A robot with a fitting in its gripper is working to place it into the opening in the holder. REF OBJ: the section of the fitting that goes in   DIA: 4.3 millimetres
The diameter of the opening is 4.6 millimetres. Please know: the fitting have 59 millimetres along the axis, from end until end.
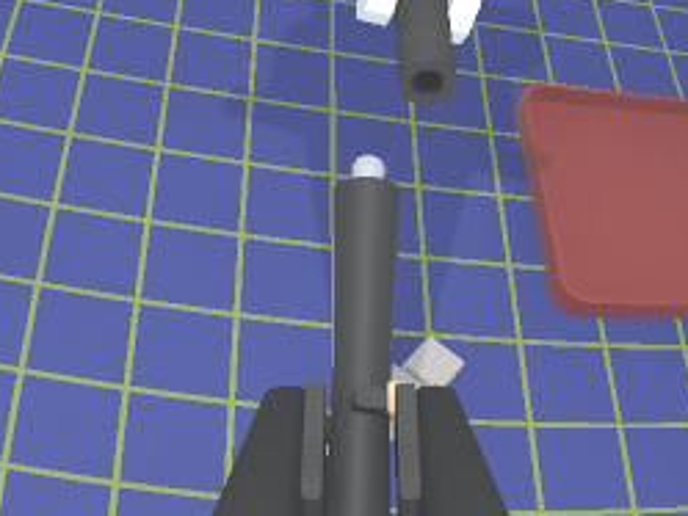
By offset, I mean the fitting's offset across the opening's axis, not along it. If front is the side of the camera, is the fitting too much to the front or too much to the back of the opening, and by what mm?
Too much to the back, 5.5 mm.
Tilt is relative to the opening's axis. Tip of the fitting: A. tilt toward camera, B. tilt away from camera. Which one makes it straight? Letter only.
B
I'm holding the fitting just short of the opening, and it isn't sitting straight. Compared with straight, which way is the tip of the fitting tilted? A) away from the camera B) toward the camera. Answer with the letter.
B
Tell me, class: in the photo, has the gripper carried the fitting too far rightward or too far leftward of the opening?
It has carried it too far leftward.
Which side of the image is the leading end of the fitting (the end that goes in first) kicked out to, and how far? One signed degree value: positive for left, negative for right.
-2.5°
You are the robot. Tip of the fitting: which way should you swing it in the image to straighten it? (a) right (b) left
b
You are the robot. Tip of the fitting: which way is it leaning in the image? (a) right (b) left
a
